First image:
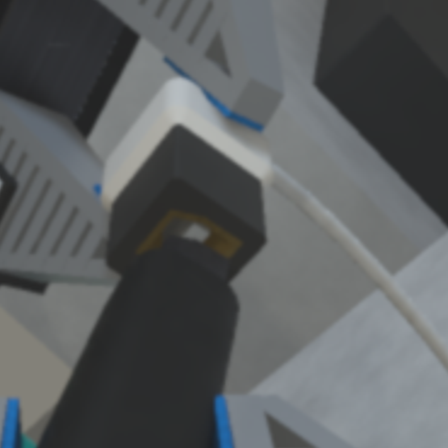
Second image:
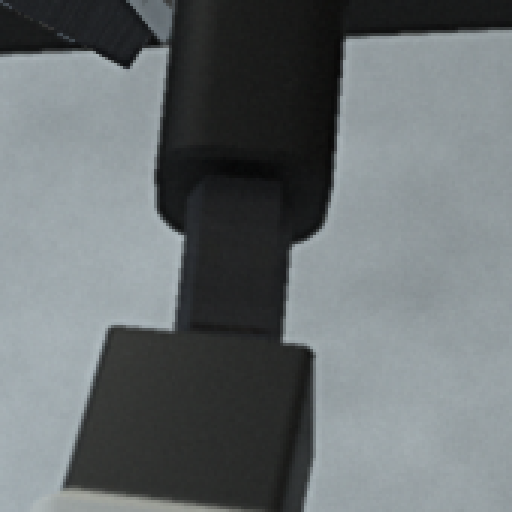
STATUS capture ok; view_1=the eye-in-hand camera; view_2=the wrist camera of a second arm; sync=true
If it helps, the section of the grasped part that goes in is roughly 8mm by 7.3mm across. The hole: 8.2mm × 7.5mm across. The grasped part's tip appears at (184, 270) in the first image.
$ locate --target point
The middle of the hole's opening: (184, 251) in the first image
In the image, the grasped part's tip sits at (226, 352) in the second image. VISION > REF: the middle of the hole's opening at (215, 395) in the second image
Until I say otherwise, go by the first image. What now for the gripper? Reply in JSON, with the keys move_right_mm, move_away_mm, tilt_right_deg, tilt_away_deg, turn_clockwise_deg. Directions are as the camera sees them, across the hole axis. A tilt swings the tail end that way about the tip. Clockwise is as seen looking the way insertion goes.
{"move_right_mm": 0.0, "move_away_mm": 0.0, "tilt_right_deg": 7, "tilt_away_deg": 11, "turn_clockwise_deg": 8}
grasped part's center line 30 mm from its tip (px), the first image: (140, 398)
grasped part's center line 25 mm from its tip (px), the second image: (256, 52)
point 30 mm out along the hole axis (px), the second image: (287, 93)
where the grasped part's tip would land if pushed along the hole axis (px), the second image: (216, 395)
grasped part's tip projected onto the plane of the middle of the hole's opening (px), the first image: (184, 251)
